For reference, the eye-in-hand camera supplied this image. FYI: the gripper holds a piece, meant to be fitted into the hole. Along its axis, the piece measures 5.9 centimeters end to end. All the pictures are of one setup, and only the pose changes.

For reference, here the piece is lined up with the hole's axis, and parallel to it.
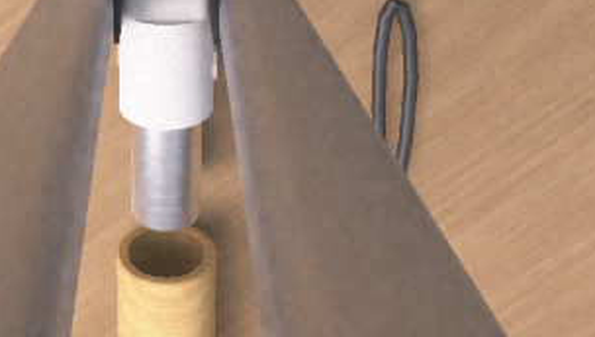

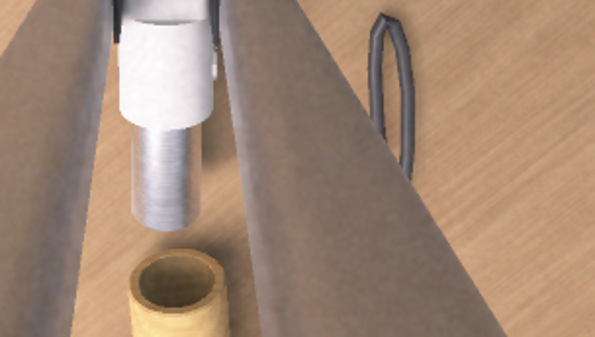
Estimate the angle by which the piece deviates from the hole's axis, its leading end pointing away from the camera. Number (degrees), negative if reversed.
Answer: 0
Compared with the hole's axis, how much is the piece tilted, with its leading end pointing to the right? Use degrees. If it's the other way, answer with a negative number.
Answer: -4

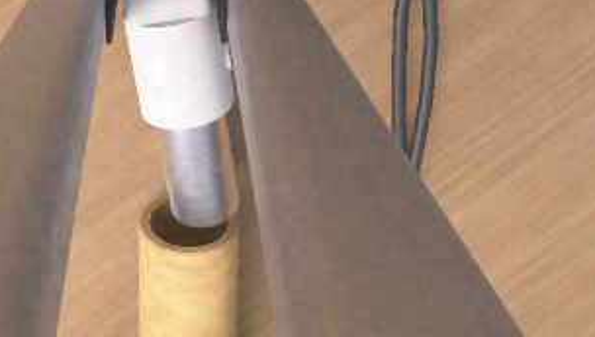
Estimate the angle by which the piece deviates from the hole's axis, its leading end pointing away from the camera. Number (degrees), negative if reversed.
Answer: 1
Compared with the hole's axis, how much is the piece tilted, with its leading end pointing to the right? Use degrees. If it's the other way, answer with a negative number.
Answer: 9

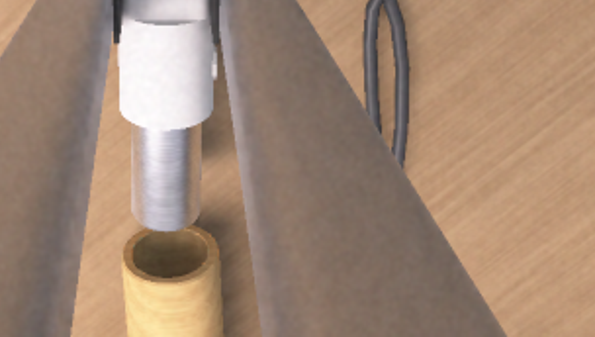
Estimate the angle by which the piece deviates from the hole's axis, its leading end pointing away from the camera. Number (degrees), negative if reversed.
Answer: 0
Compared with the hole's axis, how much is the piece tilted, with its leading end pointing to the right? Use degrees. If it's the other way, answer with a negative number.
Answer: -3

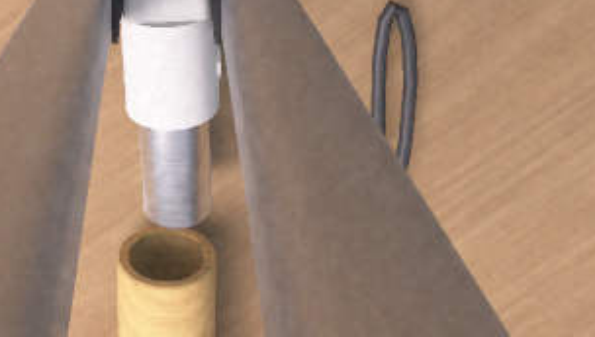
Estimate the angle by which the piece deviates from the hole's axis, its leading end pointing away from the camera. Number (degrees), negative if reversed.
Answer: 2
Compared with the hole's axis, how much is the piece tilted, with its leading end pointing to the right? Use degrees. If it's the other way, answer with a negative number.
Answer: 3

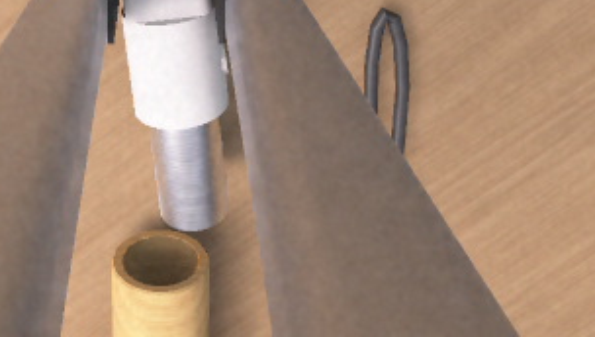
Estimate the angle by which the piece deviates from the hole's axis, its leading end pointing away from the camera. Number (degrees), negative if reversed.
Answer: 0
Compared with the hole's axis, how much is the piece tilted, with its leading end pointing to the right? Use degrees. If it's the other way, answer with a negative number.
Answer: 7

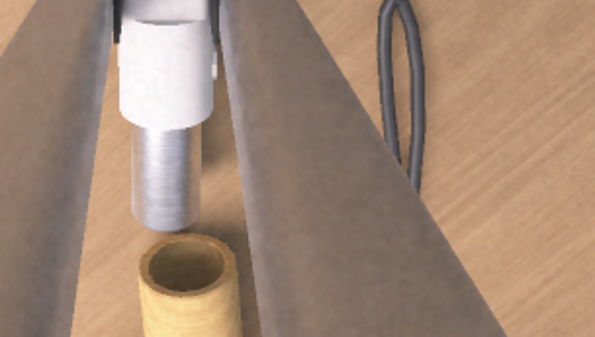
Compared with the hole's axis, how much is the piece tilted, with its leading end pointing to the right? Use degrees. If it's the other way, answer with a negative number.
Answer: -5

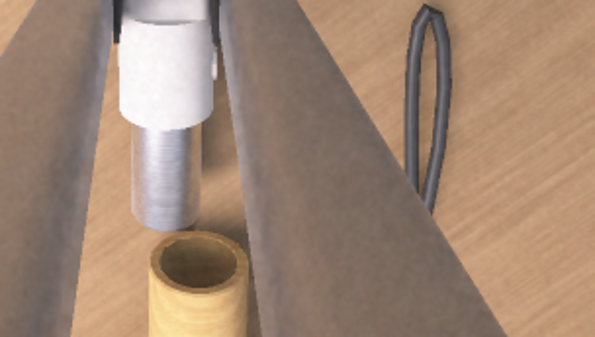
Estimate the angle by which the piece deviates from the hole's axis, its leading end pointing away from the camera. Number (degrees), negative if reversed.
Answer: 0
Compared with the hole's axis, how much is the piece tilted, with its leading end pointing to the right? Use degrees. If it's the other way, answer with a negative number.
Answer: 0
